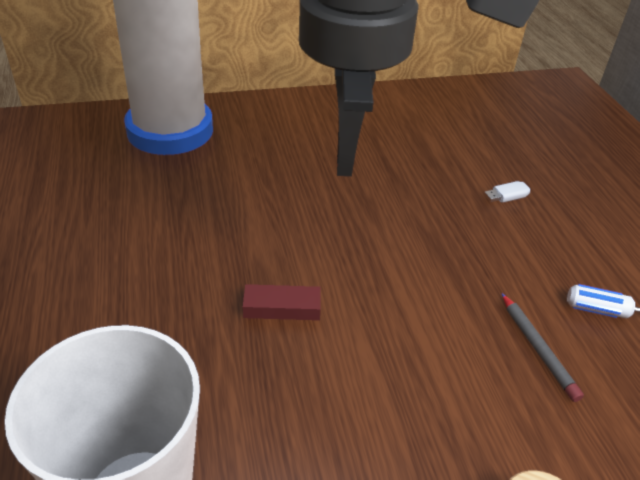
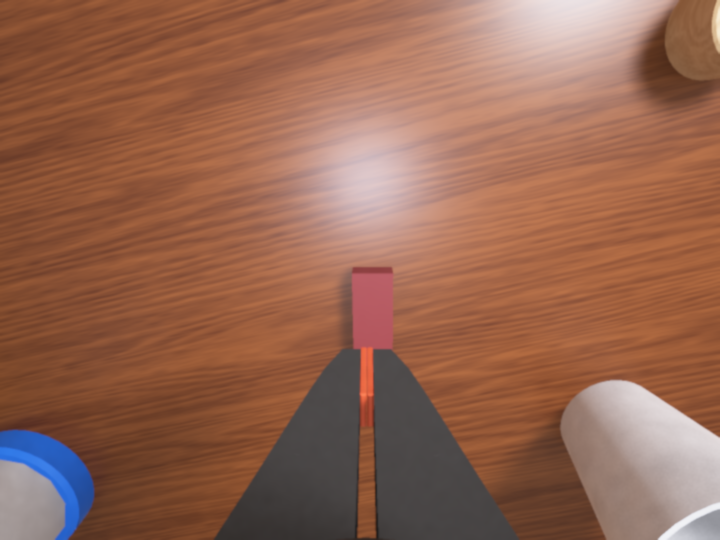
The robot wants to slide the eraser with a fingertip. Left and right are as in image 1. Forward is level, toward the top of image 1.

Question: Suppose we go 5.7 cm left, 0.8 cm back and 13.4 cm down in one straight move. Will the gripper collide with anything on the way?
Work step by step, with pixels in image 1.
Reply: Path of the gripper's tip: [344, 171] to [259, 312]
Height above the table: 13.2 cm to -0.2 cm
After 13.1 cm, a finger hits the eraser at [272, 301].
Answer: Yes.
